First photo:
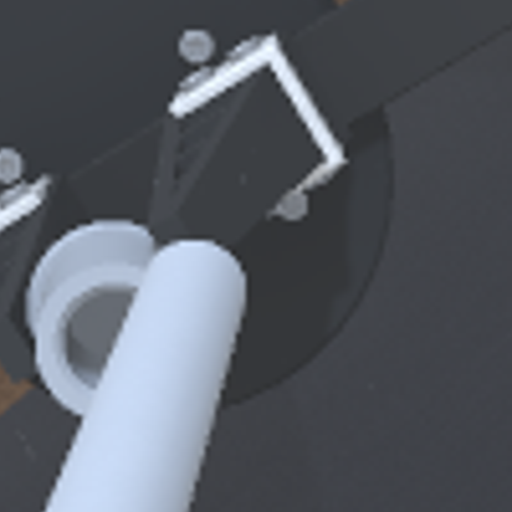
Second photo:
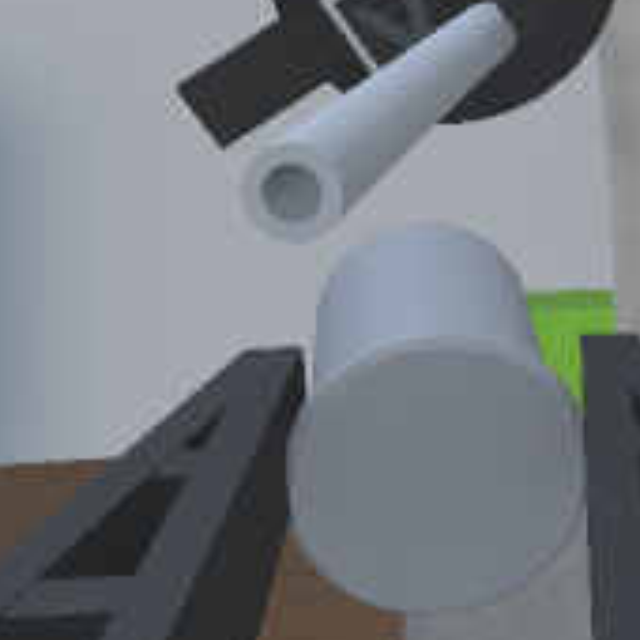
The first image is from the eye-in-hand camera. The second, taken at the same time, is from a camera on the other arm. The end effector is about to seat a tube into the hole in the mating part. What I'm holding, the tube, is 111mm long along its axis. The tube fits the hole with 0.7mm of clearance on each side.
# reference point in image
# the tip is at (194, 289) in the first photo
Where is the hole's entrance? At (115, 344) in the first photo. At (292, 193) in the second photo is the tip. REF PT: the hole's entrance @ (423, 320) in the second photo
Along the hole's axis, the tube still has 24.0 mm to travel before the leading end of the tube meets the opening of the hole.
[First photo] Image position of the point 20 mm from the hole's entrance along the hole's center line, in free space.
(117, 379)

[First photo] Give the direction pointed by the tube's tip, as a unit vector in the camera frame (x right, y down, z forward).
[0.09, -0.43, 0.90]

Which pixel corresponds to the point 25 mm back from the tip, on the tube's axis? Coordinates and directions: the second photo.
(358, 138)

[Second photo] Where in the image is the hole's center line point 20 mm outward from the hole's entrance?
(414, 237)

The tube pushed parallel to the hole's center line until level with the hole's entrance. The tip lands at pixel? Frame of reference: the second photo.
(280, 287)

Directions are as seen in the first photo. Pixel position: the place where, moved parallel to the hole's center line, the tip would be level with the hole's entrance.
(183, 256)

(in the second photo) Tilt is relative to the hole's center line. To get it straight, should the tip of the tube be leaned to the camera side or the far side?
Lean it 4° to the far side.

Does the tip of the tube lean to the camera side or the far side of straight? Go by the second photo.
It leans to the camera side, by 4°.

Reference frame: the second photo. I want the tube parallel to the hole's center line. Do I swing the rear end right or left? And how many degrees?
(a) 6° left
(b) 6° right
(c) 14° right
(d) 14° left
d

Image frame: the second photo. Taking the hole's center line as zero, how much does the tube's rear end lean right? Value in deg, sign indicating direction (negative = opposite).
+14

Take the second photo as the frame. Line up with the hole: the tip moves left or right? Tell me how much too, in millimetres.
11 mm right

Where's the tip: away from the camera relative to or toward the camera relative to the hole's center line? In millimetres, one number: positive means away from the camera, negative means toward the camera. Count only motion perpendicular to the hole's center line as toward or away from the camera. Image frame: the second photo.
-3

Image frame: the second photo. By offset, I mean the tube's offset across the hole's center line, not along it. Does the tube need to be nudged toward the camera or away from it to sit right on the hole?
Away from it

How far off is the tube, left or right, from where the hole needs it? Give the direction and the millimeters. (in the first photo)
7 mm right

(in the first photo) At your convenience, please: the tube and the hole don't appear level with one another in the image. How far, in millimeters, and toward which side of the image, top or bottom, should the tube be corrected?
Toward the bottom, 9 mm

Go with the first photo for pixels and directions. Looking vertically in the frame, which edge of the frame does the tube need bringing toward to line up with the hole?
The bottom edge

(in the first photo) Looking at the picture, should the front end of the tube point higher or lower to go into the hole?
lower

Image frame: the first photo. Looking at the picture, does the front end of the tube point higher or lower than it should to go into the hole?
higher
